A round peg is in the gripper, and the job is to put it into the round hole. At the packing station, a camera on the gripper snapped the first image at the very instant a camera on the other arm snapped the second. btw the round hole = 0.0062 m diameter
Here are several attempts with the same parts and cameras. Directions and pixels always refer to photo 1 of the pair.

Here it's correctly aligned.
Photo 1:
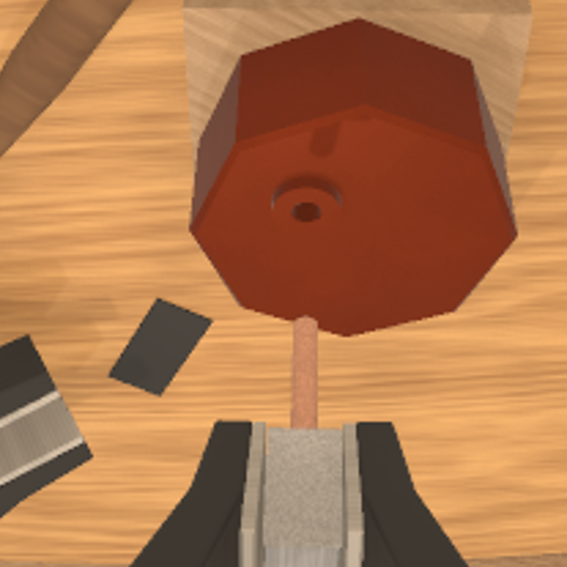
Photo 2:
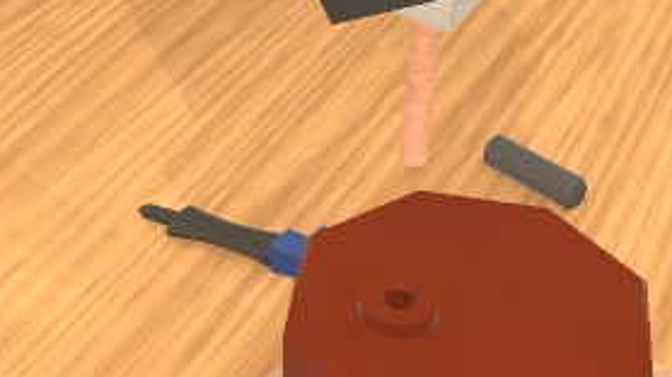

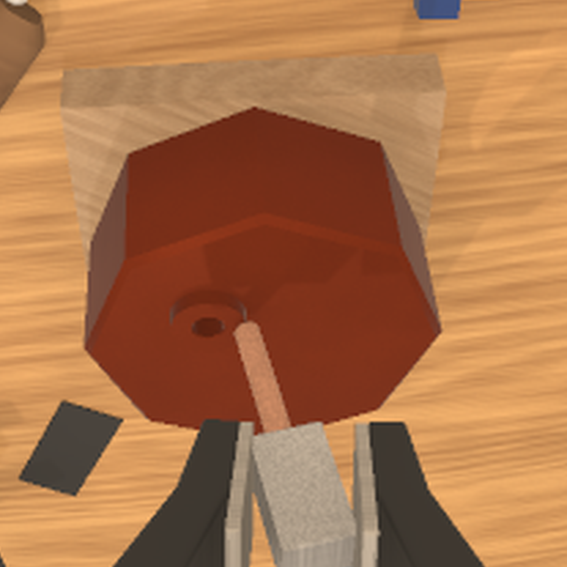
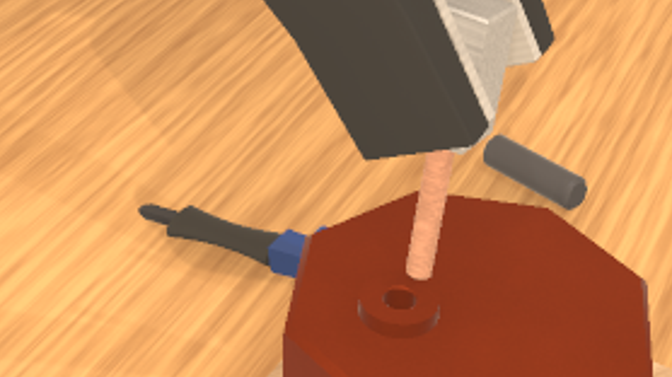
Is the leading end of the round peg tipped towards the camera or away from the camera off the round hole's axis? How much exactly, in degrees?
0°

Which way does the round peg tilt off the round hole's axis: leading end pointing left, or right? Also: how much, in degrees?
Left, 11°

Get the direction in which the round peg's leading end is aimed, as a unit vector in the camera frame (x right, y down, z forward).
[-0.20, -0.66, 0.72]

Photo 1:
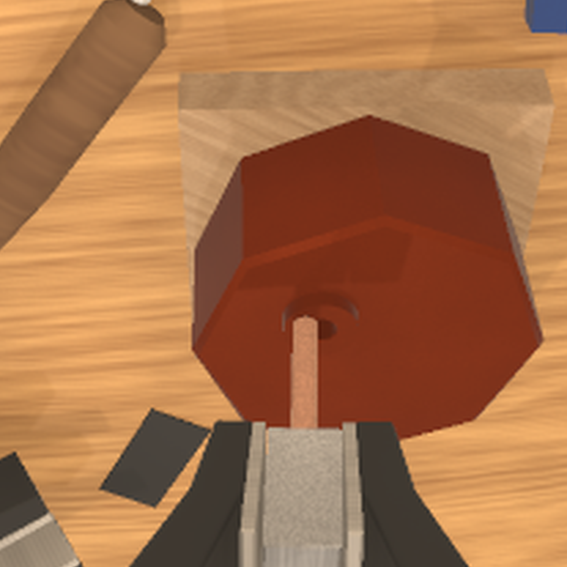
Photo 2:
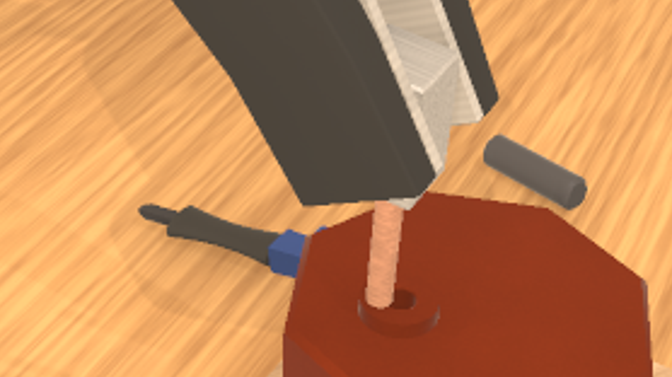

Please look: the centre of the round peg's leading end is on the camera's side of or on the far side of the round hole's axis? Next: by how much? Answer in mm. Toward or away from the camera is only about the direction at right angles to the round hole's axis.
Camera's side, 3.0 mm

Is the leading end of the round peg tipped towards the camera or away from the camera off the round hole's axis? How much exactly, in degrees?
Towards, 2°

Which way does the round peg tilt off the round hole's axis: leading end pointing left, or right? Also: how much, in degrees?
Right, 3°

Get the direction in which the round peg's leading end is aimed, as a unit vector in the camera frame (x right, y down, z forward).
[0.08, -0.70, 0.71]

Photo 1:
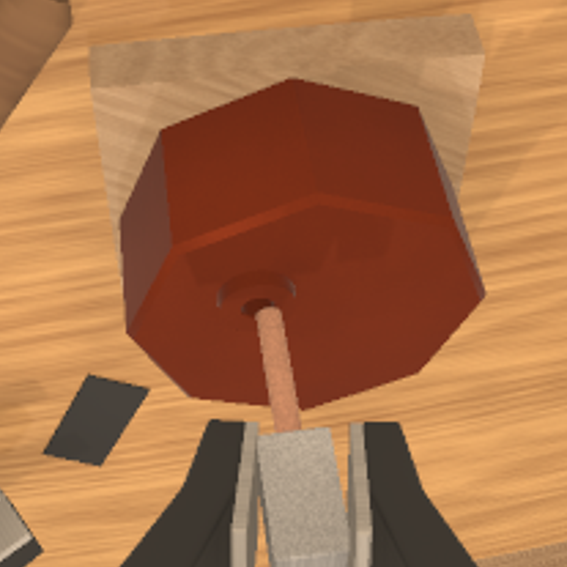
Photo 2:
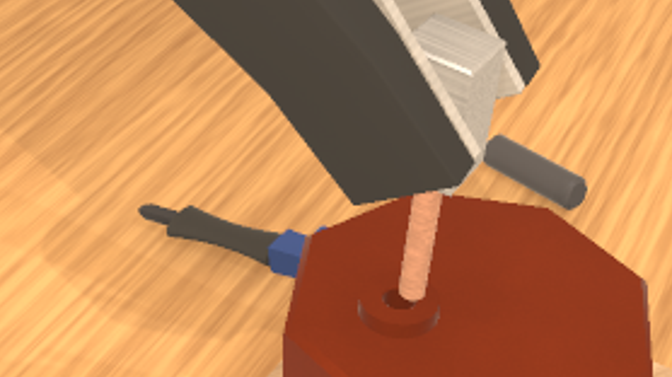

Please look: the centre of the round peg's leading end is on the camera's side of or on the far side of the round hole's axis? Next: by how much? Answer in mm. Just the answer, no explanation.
Far side, 1.6 mm

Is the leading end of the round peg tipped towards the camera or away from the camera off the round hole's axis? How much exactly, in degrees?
Towards, 3°

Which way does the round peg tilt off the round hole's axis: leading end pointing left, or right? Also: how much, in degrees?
Left, 1°

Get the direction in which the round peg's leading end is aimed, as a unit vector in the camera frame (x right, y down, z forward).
[-0.10, -0.77, 0.63]
